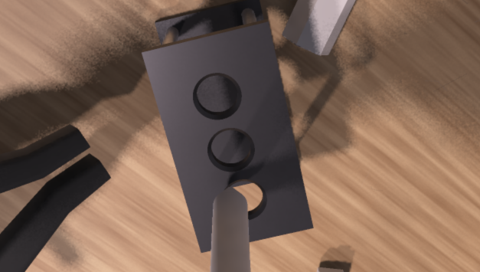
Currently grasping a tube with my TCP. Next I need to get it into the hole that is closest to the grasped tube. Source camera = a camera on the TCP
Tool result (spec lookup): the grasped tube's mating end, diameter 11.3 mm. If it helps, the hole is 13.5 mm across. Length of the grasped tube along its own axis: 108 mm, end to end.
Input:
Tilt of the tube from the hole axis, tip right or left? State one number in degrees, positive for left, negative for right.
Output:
-1
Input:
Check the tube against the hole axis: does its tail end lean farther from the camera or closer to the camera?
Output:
Farther
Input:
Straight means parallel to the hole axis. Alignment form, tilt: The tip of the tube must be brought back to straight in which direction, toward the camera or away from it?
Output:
The tip must be brought back 3° away from the camera.
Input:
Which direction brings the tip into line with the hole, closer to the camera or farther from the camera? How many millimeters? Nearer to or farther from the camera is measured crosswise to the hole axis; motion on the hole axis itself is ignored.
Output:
4.7 mm farther
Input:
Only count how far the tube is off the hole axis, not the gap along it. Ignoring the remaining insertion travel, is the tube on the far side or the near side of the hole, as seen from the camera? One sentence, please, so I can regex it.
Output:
It is on the near side.
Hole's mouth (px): [244, 200]
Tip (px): [230, 190]
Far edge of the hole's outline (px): [245, 217]
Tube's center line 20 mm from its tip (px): [230, 221]
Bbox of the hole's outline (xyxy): [224, 182, 263, 217]
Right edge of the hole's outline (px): [263, 198]
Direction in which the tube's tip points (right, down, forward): [0.00, -0.42, 0.91]
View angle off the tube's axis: 29°
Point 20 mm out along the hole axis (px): [246, 228]
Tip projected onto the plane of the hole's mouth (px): [230, 188]
